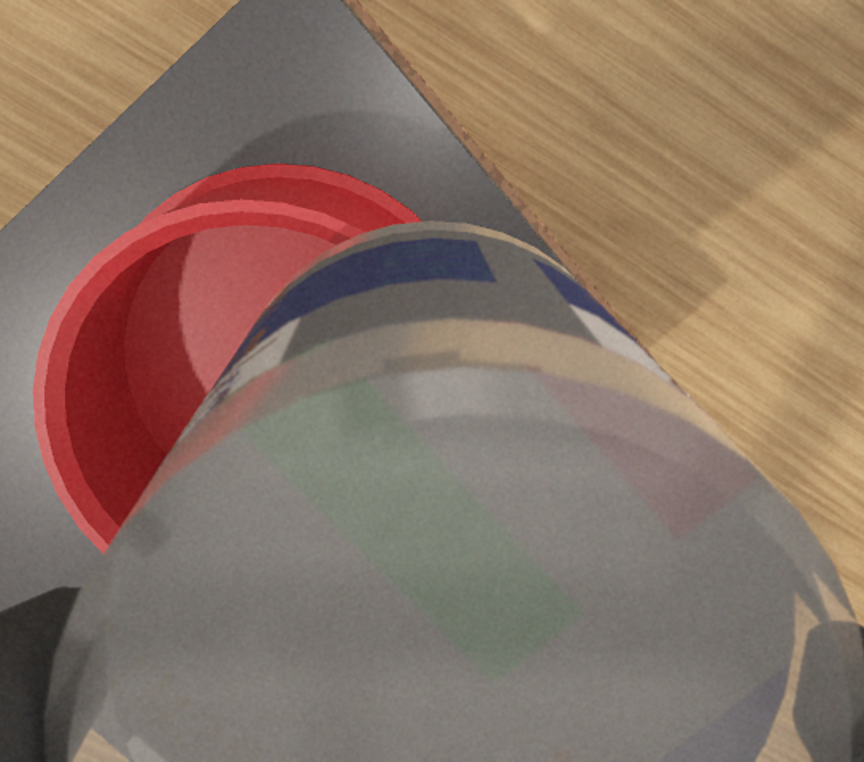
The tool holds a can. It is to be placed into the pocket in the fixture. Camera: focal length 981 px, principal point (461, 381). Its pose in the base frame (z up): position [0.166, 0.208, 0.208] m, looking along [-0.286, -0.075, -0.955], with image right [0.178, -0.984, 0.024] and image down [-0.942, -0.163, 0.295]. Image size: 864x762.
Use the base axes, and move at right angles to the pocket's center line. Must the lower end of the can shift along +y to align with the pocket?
Yes
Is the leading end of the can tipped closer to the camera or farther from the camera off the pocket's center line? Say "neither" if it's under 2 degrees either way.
neither
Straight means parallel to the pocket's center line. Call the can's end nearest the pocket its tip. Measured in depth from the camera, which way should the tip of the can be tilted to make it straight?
Toward the camera
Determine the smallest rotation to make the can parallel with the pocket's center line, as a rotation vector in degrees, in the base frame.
[-2, -1, 0]
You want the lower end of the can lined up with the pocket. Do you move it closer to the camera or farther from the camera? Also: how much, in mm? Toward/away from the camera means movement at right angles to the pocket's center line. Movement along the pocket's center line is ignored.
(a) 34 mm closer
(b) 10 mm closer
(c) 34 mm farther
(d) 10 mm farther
d
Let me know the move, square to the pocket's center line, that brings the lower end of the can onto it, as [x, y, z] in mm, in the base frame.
[-7.7, 23.0, 0.0]
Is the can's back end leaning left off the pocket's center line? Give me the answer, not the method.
No
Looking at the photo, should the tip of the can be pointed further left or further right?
It should be pointed further right.
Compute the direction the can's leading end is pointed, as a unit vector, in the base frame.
[-0.02, 0.03, -1.00]
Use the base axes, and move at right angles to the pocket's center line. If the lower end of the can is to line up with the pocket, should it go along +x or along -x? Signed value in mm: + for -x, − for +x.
8
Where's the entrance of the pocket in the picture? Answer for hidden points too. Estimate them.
(257, 422)
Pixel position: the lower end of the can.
(433, 416)
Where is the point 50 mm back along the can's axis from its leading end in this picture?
(452, 611)
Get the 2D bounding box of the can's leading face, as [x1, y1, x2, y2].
[252, 236, 611, 578]
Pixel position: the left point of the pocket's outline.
(62, 370)
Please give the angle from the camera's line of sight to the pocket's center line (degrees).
22 degrees
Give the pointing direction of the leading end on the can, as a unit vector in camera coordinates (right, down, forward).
[-0.06, -0.28, 0.96]
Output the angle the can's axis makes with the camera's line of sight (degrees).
18 degrees
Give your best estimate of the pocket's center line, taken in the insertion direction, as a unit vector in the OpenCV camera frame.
[-0.02, -0.29, 0.96]
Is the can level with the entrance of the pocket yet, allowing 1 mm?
No
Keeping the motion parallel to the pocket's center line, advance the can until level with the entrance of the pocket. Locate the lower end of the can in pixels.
(433, 397)
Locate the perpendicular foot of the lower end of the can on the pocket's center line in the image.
(246, 443)
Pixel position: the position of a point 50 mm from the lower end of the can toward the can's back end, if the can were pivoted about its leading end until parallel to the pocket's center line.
(431, 622)
